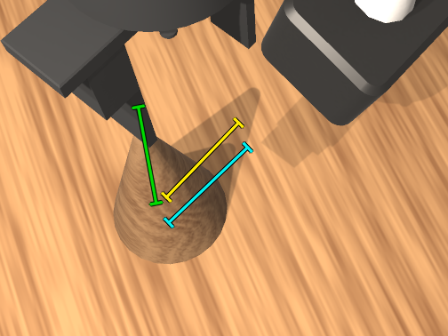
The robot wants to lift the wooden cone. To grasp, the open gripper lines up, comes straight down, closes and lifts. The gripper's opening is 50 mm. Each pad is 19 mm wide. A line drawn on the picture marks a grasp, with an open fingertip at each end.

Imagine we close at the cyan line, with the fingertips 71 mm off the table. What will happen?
The fingers miss it, and close on air.
